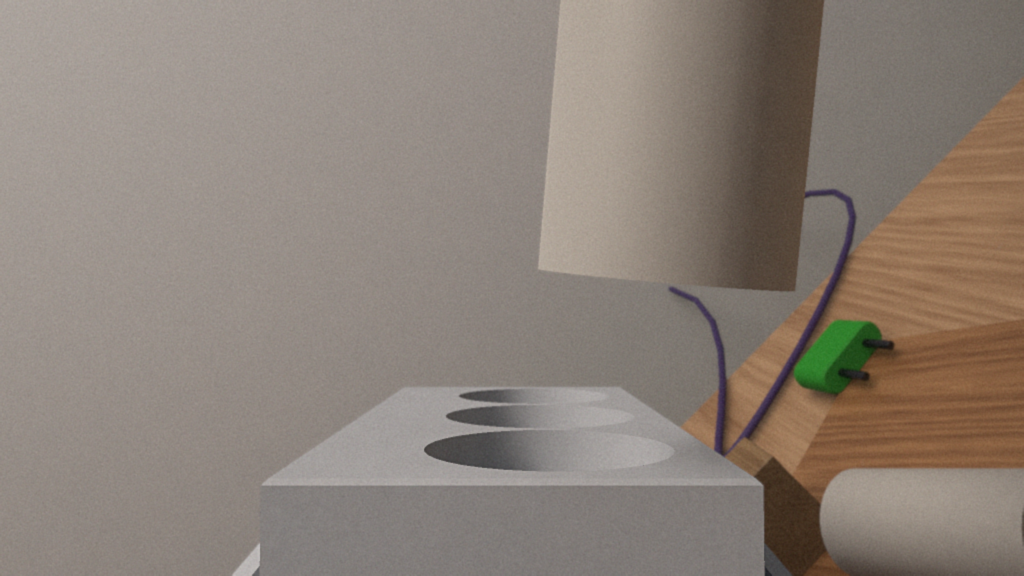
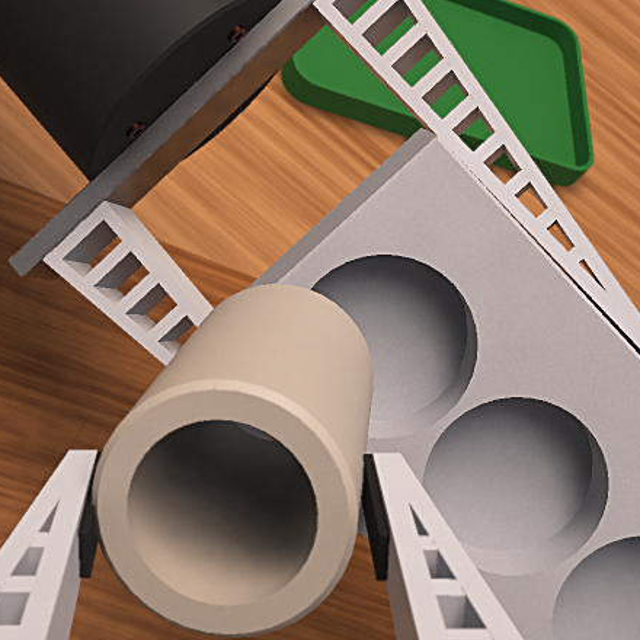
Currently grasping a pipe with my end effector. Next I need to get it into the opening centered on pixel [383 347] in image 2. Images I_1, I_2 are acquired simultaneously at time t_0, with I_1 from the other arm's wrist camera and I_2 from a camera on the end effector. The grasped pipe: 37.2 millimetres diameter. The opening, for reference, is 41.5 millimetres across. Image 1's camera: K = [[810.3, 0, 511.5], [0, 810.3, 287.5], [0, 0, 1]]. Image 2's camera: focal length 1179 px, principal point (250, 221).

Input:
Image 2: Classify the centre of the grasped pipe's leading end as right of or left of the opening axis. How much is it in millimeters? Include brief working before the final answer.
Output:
Tip at (279, 376), opening at (383, 347)
Gap along the axis ≈ 27.5 mm
Pushed straight in, it lands at (277, 343)
Its miss has a component of 105.4 px left
Scale that way ≈ 4.55 px/mm
Offset = 105.4 / 4.55 = 23.2 mm
Answer: Left, 23.2 mm

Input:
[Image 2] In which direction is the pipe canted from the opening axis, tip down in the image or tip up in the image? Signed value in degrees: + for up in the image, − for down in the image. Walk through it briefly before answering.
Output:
Tip at (279, 376)
50 mm back along its center line: (244, 460)
If it were straight, that would be at (281, 462)
The difference has a component of 1.6 px up in the image
At about 6.2 px/mm, that's 1.6 / 6.2 = 0.3 mm
Its tail end leans asin(0.3 / 50) = 0° that way
Answer: 0

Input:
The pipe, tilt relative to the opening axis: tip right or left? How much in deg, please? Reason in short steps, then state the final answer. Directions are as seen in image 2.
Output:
Tip at (279, 376)
50 mm back along its center line: (244, 460)
If it were straight, that would be at (281, 462)
The difference has a component of 37.7 px left
At about 6.44 px/mm, that's 37.7 / 6.44 = 5.9 mm
Its tail end leans asin(5.9 / 50) = 7° that way, so its tip points right
Answer: Right, 7 deg

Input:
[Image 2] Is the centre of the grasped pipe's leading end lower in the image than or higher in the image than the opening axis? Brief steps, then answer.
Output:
Tip at (279, 376), opening at (383, 347)
Gap along the axis ≈ 27.5 mm
Pushed straight in, it lands at (277, 343)
Its miss has a component of 3.8 px up in the image
Scale that way ≈ 4.44 px/mm
Offset = 3.8 / 4.44 = 0.9 mm
Answer: Higher

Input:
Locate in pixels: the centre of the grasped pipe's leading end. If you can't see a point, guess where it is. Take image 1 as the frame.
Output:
(663, 279)

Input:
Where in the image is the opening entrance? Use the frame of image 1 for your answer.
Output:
(548, 447)

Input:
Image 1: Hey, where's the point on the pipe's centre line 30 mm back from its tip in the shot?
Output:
(681, 74)

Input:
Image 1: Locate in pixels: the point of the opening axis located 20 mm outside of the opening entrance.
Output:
(548, 327)

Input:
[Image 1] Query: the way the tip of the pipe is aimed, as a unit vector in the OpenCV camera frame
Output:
[-0.08, 1.00, 0.05]

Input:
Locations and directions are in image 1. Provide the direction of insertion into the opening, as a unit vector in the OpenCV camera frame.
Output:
[0.00, 1.00, -0.03]

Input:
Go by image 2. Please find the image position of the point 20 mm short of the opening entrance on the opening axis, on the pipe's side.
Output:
(392, 371)

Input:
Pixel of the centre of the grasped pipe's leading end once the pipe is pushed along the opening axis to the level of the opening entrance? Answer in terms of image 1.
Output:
(664, 465)
